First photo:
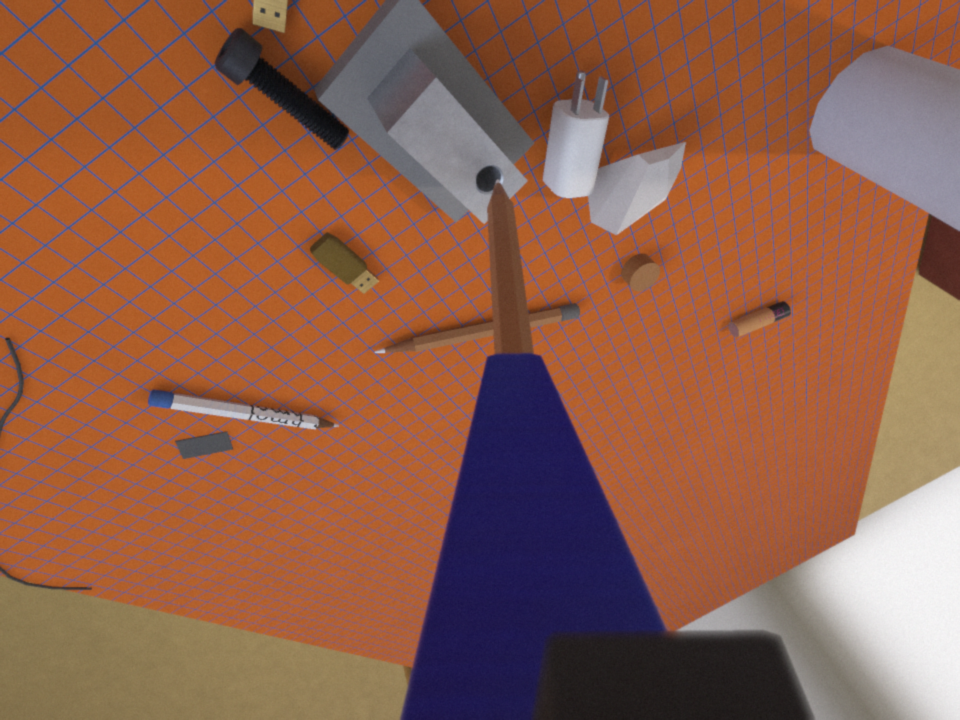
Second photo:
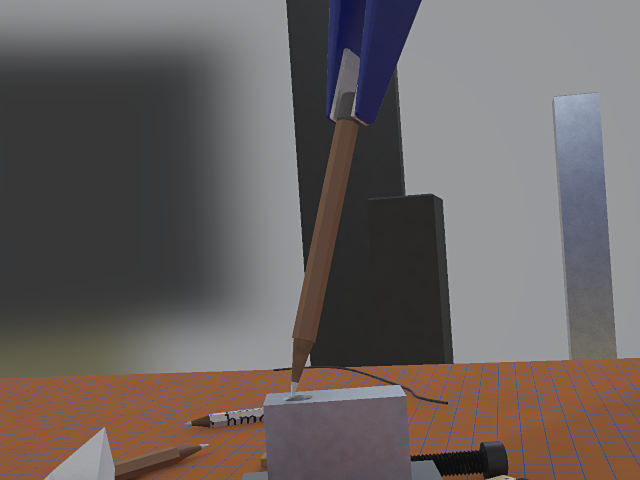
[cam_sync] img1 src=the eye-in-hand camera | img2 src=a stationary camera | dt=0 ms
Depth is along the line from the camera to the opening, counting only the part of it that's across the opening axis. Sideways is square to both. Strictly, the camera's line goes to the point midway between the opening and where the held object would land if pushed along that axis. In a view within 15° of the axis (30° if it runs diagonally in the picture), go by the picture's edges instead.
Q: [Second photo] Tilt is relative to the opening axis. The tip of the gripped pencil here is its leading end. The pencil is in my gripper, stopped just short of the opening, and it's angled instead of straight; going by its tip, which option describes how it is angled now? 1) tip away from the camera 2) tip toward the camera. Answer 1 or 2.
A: 2
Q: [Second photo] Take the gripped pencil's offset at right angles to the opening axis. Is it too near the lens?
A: Yes
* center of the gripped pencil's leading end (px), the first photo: x=497, y=180
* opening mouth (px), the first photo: x=489, y=180
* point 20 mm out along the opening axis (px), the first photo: x=505, y=201
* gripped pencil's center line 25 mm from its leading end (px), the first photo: x=500, y=204
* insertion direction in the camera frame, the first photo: [-0.33, -0.67, 0.67]
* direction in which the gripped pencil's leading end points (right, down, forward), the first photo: [-0.01, -0.66, 0.75]
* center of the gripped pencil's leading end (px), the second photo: x=292, y=396
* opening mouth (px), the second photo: x=297, y=398
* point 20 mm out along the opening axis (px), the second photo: x=294, y=353
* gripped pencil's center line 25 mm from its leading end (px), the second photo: x=303, y=341
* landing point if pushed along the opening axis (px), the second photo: x=292, y=399
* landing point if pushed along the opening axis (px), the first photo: x=496, y=179
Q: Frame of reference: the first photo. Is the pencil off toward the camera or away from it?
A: away
